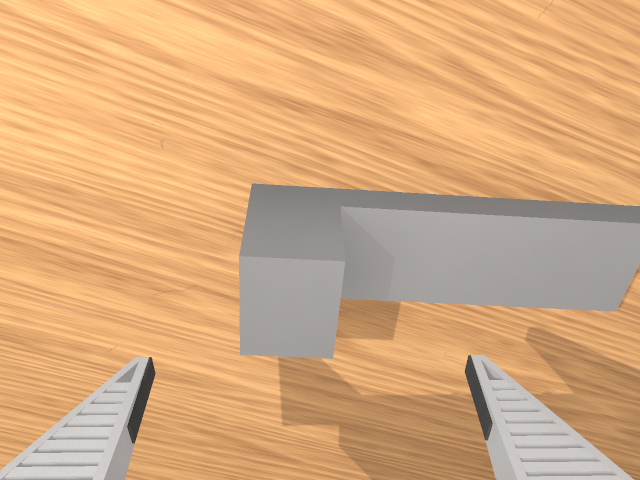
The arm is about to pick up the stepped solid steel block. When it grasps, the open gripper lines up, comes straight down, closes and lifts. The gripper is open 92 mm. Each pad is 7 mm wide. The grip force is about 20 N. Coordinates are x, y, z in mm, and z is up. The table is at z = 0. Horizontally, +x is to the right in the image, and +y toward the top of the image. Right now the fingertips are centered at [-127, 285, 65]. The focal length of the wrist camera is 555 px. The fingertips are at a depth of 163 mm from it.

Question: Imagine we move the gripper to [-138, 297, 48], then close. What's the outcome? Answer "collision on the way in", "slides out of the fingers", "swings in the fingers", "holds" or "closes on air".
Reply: closes on air
